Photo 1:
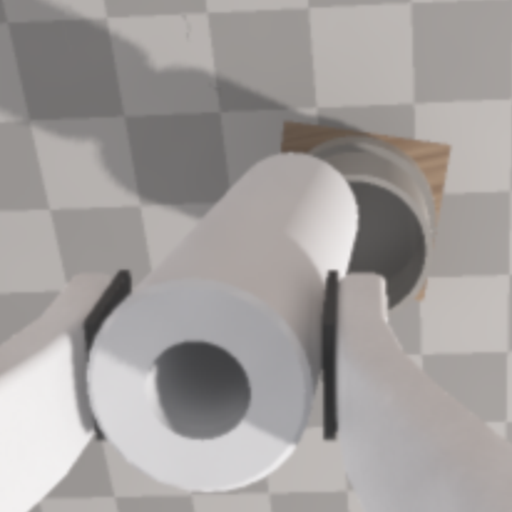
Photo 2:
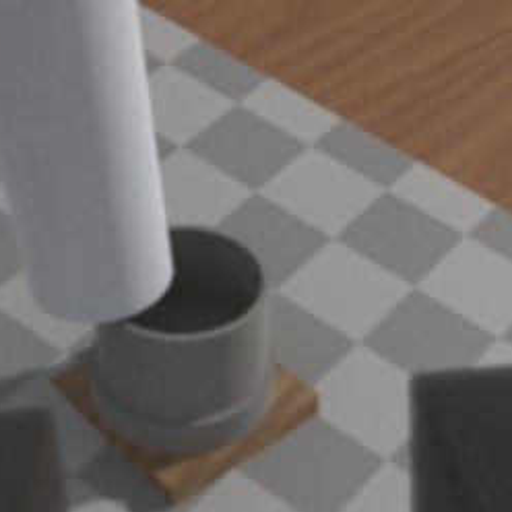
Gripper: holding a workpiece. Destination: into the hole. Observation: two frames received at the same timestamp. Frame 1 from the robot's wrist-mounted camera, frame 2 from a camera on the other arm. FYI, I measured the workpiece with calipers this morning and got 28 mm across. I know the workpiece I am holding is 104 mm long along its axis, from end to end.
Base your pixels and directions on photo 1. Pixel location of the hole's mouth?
[354, 251]

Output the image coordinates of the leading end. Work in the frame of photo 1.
[293, 217]

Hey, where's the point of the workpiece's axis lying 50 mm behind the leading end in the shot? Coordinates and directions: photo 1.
[260, 276]

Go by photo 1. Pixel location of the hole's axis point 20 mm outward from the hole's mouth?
[352, 282]

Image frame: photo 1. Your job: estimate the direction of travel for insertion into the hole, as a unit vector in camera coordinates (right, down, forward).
[0.01, -0.39, 0.92]

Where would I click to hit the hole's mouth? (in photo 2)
[181, 279]

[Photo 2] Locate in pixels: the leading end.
[100, 276]

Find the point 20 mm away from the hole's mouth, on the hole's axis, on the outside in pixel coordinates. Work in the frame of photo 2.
[179, 194]

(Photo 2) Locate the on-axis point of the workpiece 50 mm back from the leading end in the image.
[54, 33]

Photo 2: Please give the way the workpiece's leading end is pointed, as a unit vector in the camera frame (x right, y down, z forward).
[0.09, 0.66, 0.75]

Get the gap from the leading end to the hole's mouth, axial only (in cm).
0.40 cm

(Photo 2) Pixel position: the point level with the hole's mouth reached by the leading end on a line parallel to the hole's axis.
[101, 292]

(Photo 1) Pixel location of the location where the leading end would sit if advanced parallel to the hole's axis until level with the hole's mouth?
[294, 212]

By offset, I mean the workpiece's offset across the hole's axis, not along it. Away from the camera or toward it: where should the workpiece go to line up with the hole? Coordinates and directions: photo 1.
Away from it

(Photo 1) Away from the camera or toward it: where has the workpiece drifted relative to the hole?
Toward it

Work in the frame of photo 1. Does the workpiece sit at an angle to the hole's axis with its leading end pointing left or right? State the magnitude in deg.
right, 3 degrees

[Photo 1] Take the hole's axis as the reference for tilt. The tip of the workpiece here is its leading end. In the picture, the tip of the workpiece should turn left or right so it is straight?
left

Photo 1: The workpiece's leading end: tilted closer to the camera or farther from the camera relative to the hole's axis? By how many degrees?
farther, 5 degrees

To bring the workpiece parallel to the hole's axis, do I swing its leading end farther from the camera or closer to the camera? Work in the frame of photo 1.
closer

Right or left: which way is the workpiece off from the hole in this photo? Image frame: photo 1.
It's off to the left.

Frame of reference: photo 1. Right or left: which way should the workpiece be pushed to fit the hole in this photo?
It should be pushed to the right.

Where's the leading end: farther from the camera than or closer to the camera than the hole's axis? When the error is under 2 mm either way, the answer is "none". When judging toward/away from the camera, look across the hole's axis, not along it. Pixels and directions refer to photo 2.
closer

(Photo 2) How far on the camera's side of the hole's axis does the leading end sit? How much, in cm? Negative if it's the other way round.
0.30
